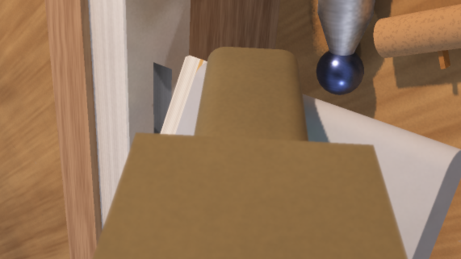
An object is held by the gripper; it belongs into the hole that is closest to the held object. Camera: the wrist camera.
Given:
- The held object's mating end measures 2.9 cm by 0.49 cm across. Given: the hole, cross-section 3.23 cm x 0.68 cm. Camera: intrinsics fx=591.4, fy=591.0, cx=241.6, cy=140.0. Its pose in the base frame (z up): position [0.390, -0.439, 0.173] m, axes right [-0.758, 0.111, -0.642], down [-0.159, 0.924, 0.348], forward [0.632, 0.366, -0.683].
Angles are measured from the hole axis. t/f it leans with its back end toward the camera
true

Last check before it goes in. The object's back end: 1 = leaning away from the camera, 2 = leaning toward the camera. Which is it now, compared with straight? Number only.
2

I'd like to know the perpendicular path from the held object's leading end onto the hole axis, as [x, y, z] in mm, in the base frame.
[1.4, 5.5, -3.5]

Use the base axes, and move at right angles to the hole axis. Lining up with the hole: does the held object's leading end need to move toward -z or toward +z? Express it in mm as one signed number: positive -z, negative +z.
+3

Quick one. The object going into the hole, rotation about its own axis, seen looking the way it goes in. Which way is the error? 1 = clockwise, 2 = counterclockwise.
1

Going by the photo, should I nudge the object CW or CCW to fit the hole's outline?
Nudge it 27° CCW.

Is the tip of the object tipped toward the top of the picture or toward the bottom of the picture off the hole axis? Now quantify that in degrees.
2° down

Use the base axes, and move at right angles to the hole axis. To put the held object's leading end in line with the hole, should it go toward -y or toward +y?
+y

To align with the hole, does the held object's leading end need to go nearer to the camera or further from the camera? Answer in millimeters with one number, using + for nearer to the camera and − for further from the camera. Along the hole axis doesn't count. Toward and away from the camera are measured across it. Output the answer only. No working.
-6

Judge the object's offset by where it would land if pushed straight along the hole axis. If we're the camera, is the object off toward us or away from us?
toward us

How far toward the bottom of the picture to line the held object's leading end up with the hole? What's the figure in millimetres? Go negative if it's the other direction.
+2

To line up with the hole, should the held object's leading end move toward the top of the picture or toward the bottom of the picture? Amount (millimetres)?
2 mm down

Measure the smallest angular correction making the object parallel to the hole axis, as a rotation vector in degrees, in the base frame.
[0, -1, -3]

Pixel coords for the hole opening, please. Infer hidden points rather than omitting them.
x=162, y=112

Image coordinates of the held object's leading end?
x=174, y=108

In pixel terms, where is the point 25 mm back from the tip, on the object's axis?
x=246, y=139

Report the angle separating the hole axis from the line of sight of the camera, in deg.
50

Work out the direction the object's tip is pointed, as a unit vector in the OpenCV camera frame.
[-0.76, -0.33, 0.57]

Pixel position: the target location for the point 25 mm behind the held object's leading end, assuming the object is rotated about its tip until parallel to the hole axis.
x=247, y=144

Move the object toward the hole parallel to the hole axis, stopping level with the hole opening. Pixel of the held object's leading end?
x=153, y=97
